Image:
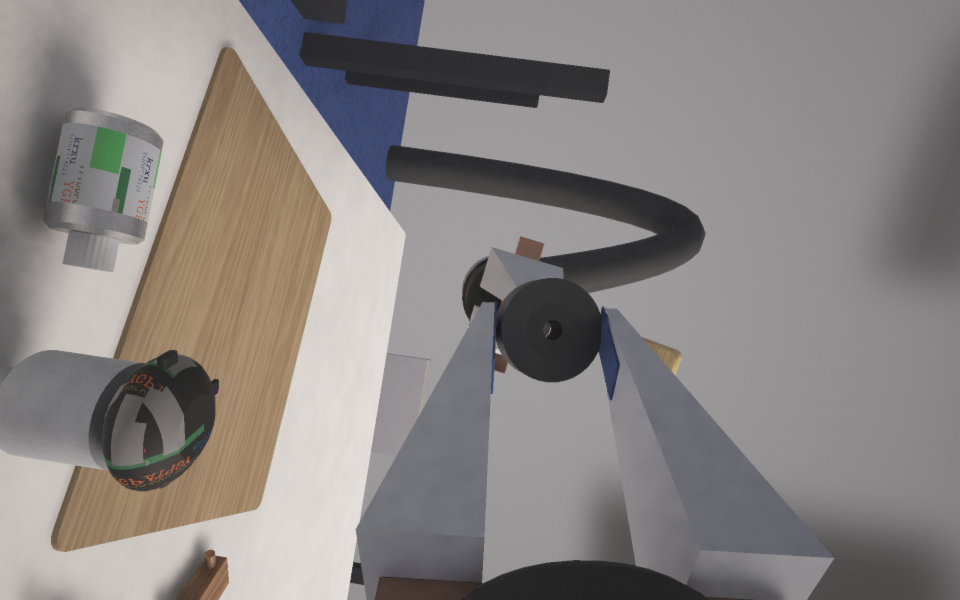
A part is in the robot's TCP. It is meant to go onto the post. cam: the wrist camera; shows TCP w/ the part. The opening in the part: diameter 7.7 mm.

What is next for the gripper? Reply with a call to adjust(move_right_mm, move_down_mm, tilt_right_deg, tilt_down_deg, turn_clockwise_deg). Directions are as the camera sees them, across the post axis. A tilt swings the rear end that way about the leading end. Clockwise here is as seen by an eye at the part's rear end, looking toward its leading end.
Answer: adjust(0.1, 0.1, -4, -1, 0)

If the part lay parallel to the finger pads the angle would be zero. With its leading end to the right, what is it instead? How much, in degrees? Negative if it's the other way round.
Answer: -9.9

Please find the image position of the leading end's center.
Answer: [541, 328]

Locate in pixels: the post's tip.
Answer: [541, 328]

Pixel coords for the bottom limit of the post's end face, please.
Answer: [541, 337]

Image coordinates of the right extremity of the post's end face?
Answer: [549, 328]

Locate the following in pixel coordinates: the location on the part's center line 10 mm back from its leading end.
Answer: [548, 329]

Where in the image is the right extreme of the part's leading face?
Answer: [588, 328]

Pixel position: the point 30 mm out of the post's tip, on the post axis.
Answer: [556, 331]

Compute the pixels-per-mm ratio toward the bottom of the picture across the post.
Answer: 2.4

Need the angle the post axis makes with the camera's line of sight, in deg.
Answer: 10.9

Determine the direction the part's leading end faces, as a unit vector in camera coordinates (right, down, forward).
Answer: [-0.15, 0.01, 0.99]

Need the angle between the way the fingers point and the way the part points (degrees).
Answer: 34.9

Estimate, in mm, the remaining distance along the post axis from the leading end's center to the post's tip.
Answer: Unclear from nearly end-on: roughly 0 to 10 mm. A side view would settle it.

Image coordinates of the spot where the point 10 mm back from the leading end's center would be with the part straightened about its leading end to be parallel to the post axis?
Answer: [546, 329]

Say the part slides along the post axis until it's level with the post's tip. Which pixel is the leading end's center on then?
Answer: [541, 328]
